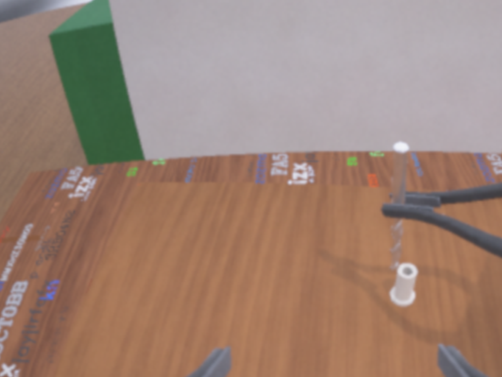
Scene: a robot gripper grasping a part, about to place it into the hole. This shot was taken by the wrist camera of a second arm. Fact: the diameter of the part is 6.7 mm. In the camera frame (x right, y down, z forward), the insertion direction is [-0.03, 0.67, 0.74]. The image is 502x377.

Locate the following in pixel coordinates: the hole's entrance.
[407, 270]
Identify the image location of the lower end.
[394, 267]
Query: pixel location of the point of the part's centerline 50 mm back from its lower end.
[397, 206]
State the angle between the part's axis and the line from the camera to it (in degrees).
38.4°
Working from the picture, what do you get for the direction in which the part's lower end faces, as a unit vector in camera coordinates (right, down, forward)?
[0.05, 0.62, 0.78]
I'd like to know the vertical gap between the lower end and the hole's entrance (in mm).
9.3 mm
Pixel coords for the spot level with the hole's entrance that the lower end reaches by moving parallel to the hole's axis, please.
[392, 278]
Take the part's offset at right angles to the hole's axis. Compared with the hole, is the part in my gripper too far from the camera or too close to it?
It's too close to the camera.
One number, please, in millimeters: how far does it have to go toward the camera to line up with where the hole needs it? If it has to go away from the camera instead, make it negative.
-8.2 mm
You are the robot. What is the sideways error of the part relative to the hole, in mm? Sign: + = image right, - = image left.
-8.0 mm
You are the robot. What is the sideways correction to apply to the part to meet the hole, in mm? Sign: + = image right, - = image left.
+8.0 mm
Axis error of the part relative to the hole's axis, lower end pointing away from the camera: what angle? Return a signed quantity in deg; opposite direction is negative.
4.4
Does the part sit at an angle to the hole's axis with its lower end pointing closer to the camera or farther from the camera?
Farther
